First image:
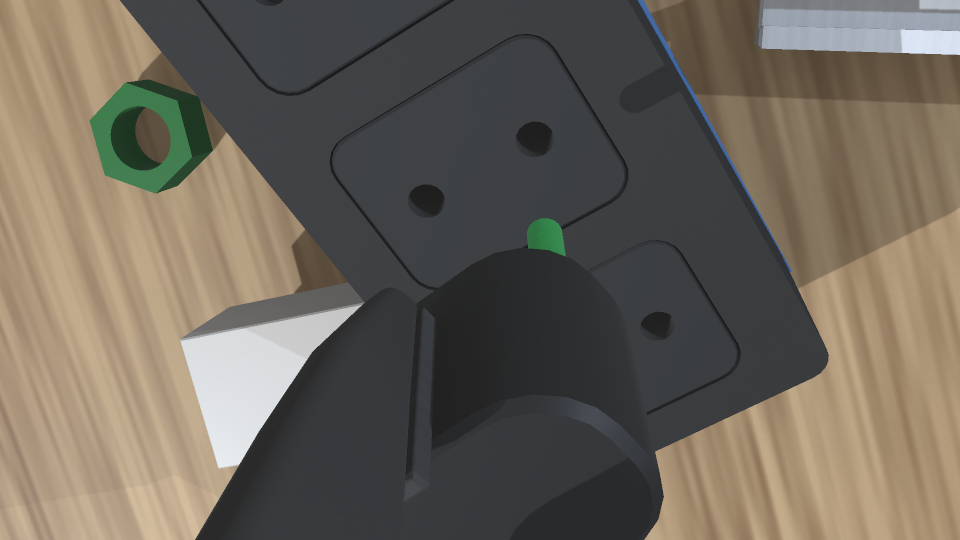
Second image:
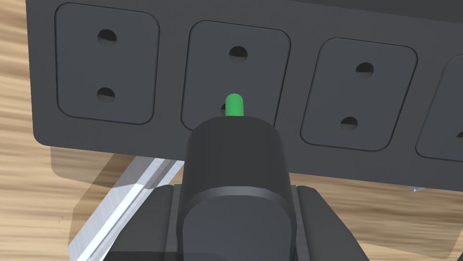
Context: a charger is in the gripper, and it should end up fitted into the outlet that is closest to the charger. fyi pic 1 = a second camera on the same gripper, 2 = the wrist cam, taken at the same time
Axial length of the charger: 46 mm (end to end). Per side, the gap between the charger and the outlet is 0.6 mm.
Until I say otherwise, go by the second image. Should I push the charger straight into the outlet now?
No. Roll the charger 7.1 degrees clockwise, as seen from its rear end. Then push it straight in.
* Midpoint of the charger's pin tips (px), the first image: (484, 273)
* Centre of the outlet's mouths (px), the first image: (479, 170)
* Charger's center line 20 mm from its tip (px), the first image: (486, 367)
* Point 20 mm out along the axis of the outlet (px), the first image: (481, 236)
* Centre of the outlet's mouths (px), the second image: (233, 83)
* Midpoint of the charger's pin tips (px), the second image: (233, 132)
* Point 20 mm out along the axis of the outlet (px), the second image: (234, 115)
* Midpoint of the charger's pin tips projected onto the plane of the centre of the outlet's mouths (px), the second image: (232, 83)
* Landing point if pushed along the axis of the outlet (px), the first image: (482, 172)
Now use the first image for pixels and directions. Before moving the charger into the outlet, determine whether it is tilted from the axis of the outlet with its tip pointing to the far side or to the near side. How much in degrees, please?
0.0 degrees
